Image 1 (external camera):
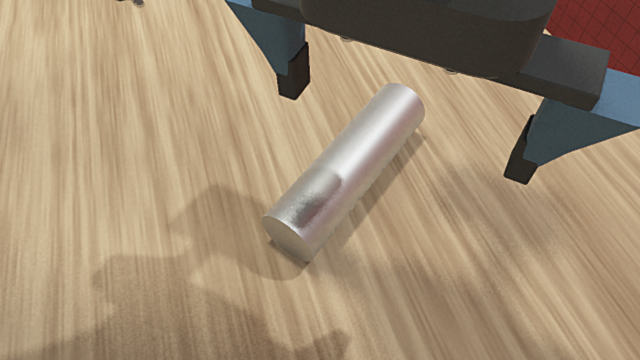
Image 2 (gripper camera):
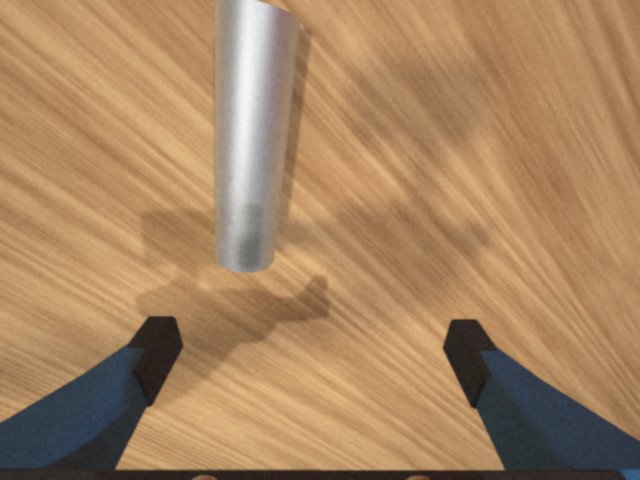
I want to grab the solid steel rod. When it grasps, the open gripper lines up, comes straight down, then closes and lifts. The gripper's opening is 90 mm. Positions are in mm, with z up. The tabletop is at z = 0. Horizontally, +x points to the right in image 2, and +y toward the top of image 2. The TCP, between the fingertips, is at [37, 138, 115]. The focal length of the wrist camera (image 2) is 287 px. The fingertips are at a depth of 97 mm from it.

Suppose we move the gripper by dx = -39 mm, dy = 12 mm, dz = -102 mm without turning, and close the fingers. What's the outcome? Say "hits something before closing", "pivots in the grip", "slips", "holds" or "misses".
pivots in the grip

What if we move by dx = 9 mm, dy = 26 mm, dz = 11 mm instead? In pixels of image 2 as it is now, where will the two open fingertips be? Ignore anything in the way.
[173, 290] and [513, 294]

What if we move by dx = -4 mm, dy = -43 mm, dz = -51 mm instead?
[229, 320] and [387, 322]

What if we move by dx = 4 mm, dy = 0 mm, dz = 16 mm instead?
[169, 374] and [479, 376]

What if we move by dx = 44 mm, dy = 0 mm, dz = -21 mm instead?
[312, 292] and [533, 295]
